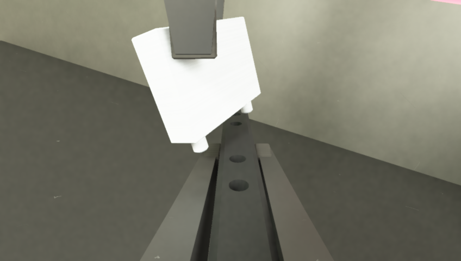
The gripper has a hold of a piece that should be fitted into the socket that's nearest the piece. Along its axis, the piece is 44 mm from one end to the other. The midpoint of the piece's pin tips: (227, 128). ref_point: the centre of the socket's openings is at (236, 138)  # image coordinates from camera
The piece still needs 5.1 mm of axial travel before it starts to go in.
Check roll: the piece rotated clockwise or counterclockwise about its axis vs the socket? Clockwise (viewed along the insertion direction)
Clockwise
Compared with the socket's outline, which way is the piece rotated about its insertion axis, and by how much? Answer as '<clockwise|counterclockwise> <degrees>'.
clockwise 31
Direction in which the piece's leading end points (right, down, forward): [0.26, 0.90, 0.34]
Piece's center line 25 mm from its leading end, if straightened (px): (227, 72)
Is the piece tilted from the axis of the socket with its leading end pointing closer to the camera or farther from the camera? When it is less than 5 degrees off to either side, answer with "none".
none
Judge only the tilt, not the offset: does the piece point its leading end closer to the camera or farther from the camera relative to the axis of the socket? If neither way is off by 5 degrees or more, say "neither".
neither
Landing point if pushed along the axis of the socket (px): (227, 138)
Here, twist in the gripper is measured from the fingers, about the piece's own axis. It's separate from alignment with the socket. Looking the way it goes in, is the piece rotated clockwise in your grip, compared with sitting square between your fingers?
Yes
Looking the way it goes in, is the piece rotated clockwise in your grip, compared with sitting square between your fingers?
Yes
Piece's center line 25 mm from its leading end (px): (212, 74)
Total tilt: 15 degrees
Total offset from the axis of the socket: 4.1 mm
